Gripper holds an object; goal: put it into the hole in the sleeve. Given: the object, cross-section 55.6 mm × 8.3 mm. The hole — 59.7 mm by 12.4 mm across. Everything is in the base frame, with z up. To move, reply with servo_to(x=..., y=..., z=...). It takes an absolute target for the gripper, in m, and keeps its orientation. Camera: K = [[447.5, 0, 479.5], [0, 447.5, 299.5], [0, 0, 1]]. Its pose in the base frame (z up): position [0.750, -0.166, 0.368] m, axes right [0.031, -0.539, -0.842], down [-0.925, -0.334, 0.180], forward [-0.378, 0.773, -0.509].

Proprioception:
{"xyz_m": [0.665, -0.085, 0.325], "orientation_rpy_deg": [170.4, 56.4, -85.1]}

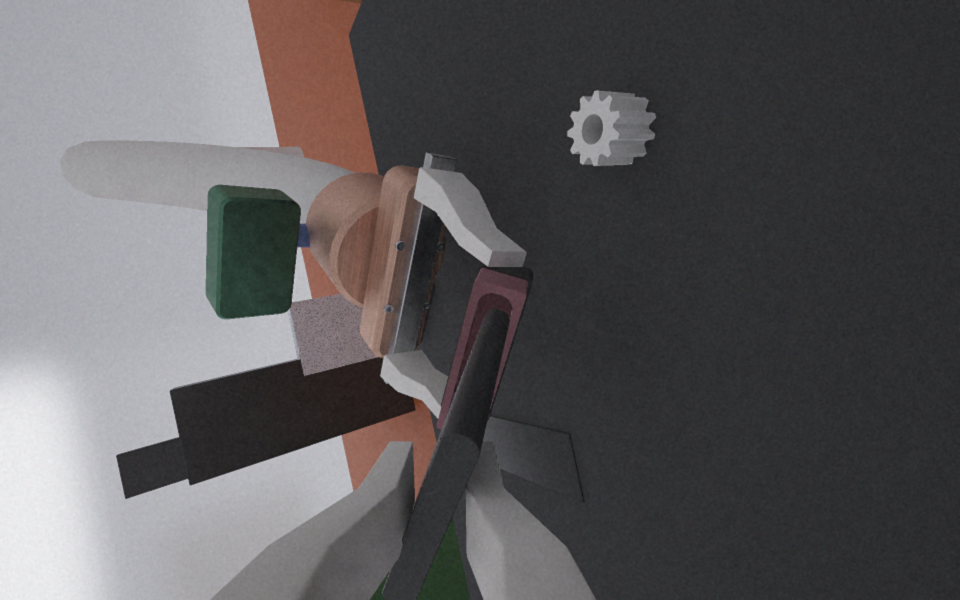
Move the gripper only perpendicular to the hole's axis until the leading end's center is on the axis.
servo_to(x=0.663, y=-0.085, z=0.325)
